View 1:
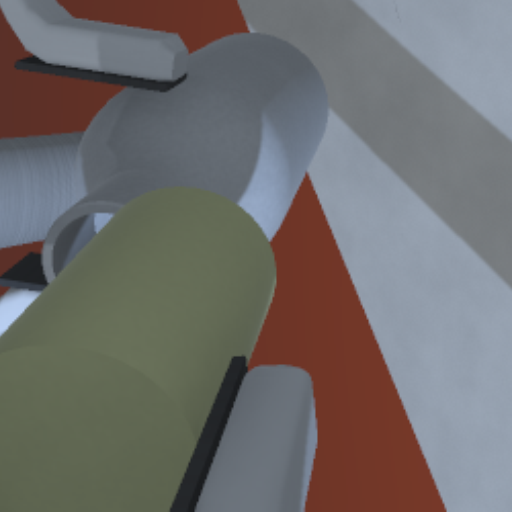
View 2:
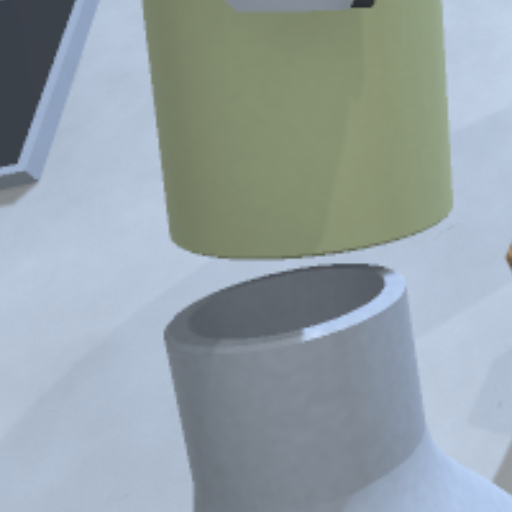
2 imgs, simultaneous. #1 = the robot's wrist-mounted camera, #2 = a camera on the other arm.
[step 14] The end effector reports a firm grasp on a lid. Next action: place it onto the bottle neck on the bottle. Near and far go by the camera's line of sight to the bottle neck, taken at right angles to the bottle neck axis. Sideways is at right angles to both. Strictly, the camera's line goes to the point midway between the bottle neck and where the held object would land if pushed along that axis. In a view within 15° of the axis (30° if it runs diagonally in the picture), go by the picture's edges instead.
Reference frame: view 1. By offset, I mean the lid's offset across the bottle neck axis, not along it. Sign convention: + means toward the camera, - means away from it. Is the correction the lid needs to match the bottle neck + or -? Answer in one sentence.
The correction is -.

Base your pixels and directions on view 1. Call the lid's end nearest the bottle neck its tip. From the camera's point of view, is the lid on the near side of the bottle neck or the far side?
The near side.

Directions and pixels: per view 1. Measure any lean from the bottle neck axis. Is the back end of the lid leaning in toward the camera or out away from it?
away

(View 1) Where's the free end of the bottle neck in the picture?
(103, 262)

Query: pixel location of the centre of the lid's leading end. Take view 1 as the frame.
(187, 269)

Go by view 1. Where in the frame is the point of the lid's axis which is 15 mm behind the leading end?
(131, 358)

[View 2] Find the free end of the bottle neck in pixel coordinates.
(290, 300)

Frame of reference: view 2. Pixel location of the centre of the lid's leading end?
(320, 218)

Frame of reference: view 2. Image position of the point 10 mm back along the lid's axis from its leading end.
(309, 94)

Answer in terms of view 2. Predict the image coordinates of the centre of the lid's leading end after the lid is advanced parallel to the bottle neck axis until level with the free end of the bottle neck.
(325, 250)

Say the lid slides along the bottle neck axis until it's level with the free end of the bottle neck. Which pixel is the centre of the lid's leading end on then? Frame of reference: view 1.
(195, 257)
